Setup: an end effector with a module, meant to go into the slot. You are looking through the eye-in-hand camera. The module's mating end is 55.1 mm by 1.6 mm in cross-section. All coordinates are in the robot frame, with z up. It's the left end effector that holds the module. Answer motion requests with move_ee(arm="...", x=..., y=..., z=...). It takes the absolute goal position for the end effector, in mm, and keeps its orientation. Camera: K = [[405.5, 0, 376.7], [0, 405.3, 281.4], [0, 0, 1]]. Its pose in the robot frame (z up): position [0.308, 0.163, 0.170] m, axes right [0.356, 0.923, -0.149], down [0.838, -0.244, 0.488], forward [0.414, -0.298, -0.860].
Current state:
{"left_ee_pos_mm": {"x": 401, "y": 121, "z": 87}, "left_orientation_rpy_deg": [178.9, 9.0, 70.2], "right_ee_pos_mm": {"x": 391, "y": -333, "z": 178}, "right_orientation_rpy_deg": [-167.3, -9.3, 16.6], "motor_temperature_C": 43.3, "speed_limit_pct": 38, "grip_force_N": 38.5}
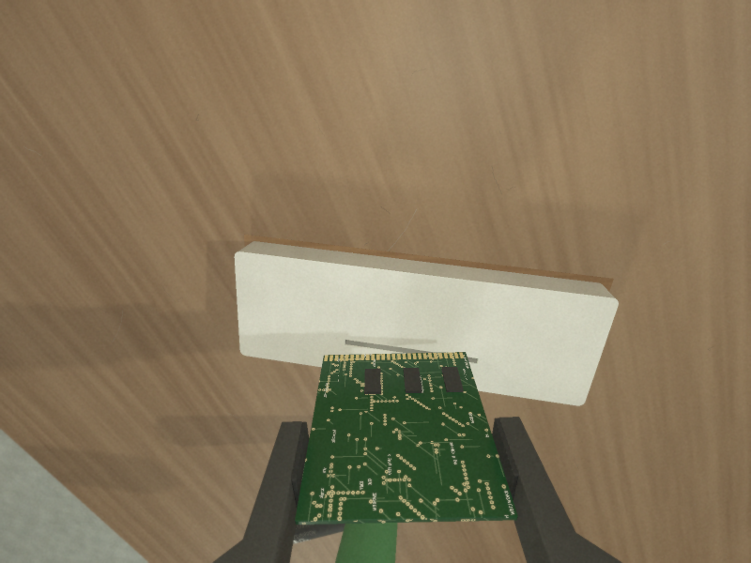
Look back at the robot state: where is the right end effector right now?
{"x": 391, "y": -333, "z": 178}

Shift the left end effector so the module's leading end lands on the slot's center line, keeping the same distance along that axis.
move_ee(arm="left", x=408, y=124, z=88)

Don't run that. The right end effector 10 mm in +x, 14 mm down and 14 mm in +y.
move_ee(arm="right", x=401, y=-319, z=164)
